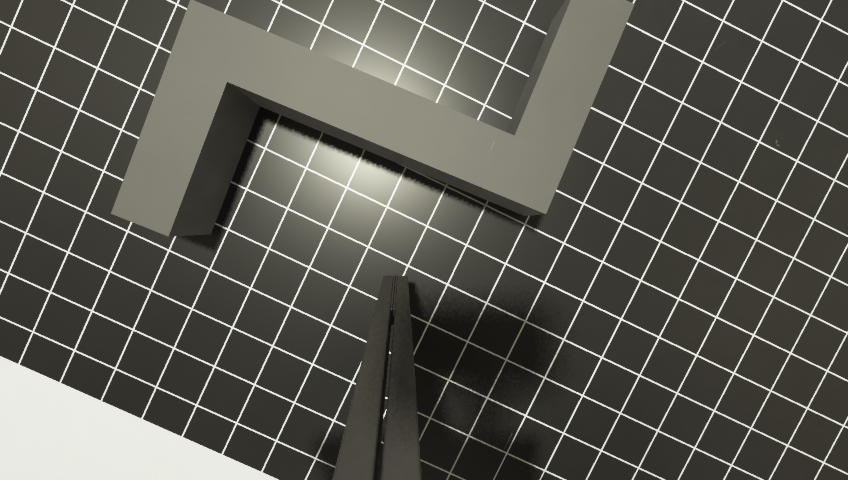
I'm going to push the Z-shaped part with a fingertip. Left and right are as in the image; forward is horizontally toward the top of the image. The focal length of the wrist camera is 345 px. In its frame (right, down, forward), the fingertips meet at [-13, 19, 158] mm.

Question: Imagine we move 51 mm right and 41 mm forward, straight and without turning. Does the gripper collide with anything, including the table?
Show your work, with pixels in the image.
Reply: Path of the gripper's tip: [396, 282] to [508, 191]
Height above the table: 18 mm to 18 mm
After 55 mm, a finger hits the Z-shaped part at [503, 199].
Answer: Yes

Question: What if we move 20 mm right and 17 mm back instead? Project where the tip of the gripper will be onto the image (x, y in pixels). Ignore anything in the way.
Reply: [439, 318]

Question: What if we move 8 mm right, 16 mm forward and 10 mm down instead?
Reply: [414, 246]
